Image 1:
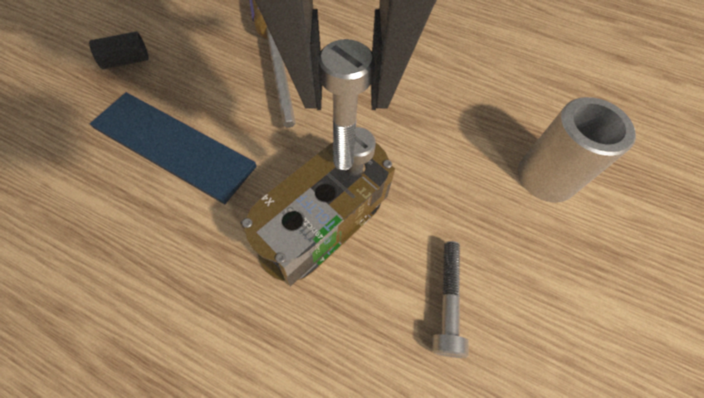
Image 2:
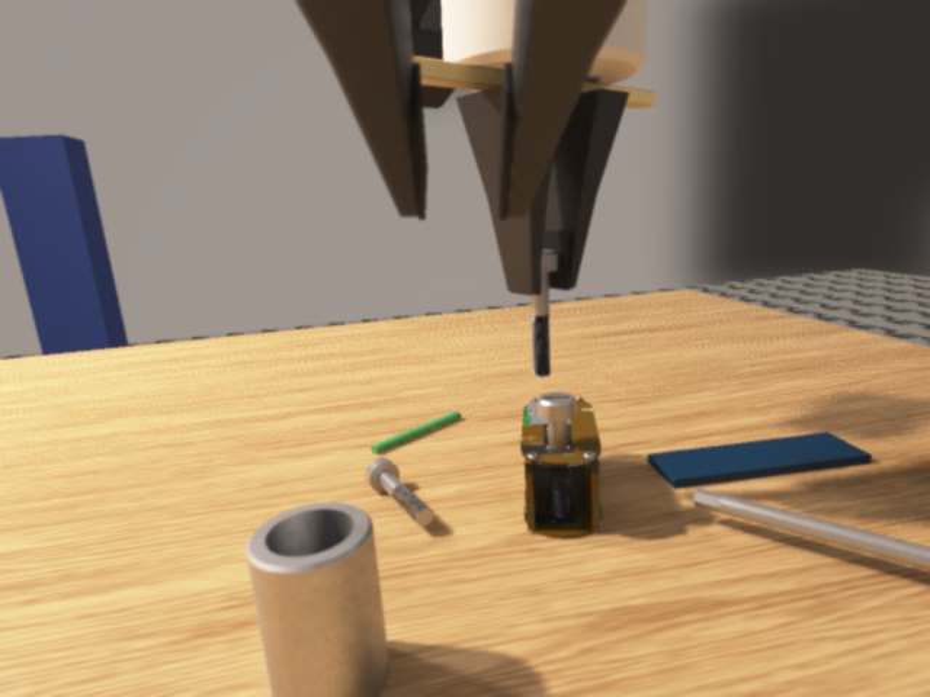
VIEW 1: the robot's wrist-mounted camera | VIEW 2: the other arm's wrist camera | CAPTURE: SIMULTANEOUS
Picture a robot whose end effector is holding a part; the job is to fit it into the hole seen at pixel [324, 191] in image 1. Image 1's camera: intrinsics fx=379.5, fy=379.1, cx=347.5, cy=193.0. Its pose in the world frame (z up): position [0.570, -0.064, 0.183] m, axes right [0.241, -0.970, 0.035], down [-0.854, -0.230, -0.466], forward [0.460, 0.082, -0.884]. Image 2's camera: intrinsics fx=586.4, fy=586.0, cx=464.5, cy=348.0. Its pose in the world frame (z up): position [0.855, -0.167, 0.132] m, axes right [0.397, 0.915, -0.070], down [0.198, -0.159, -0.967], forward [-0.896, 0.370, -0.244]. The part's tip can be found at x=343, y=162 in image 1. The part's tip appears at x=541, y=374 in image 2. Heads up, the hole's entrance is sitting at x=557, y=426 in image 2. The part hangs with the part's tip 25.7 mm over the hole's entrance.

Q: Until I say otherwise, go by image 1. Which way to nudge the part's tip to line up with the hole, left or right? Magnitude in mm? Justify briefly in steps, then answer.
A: Tip at x=343, y=162, hole at x=324, y=191
Gap along the axis ≈ 25.7 mm
Pushed straight in, it lands at x=341, y=193
Its miss has a component of 17.0 px right
Scale that way ≈ 2.23 px/mm
Offset = 17.0 / 2.23 = 7.6 mm
So: 7.6 mm left
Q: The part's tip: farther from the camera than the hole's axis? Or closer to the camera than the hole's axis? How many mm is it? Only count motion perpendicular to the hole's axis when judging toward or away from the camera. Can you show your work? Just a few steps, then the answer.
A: Image 1: tip at x=343, y=162, hole at x=324, y=191
Image 2: tip at x=541, y=374, hole at x=557, y=426
Let g be the gap along the axis, d the offset away from image 1's camera, and s the offset to the right in image 1
s ≈ 7.6 mm
In image 1 it looks 11.3 mm out along the axis: 0.47 g + 0.88 d - 0.04 s = 11.3
In image 2 it looks 21.9 mm out along the axis: 0.93 g - 0.26 d - 0.27 s = 21.9
Solving: g = 25.6 mm, d = -0.5 mm
So: 0.5 mm closer
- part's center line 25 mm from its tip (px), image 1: x=344, y=120
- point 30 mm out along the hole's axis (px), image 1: x=323, y=154
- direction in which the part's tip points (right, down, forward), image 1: [-0.03, 0.48, 0.88]
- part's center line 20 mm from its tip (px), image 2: x=540, y=328
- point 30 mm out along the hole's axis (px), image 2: x=554, y=361
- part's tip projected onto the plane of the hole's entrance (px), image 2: x=543, y=431
